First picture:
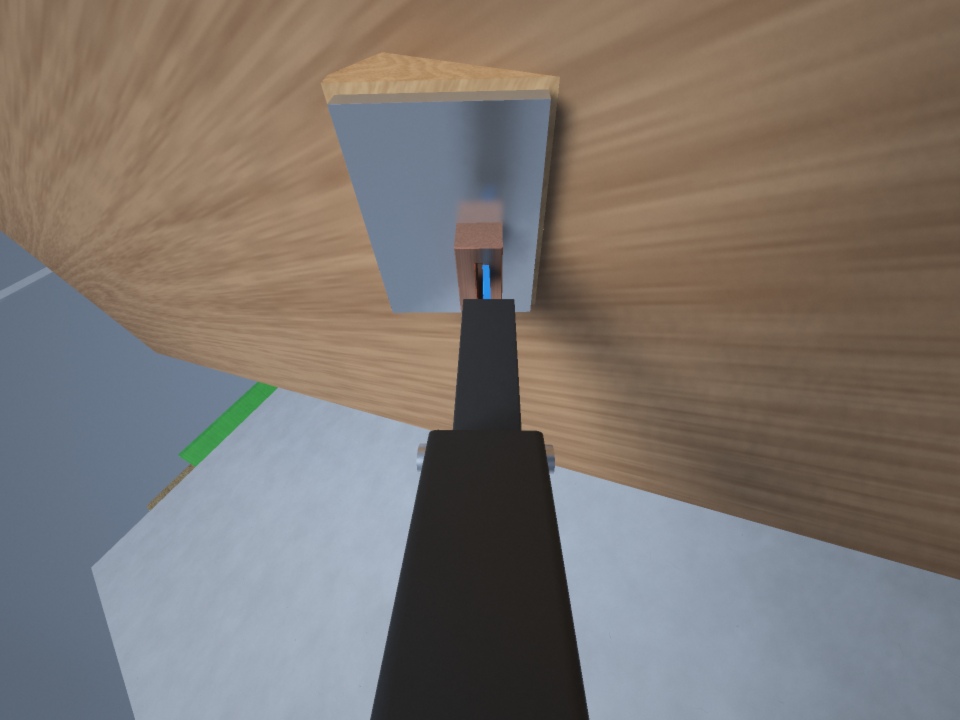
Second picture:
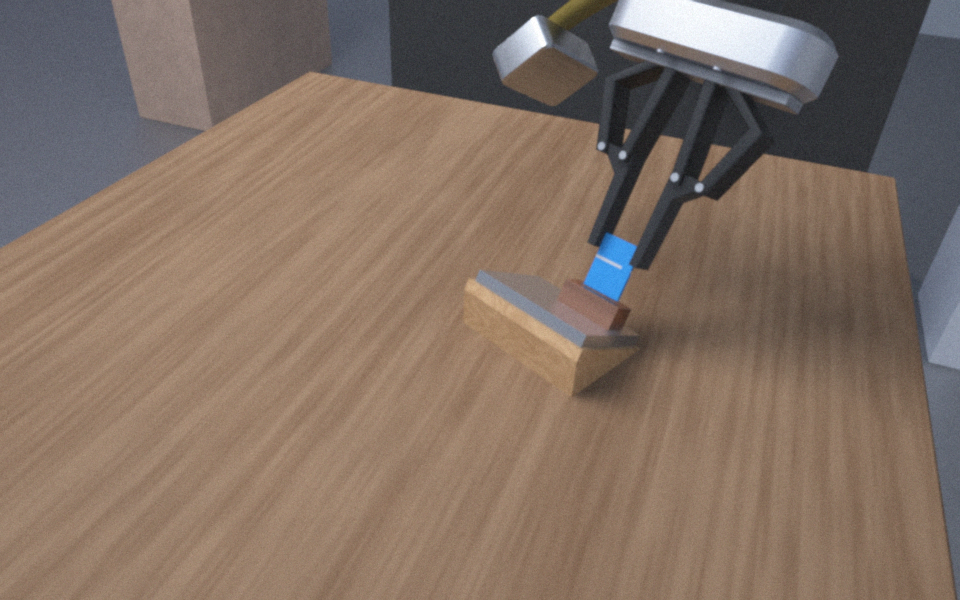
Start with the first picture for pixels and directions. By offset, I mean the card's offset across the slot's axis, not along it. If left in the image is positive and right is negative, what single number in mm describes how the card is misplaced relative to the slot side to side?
-2.0 mm
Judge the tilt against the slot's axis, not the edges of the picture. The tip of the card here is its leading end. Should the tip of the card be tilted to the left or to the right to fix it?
The tip should be tilted to the right.
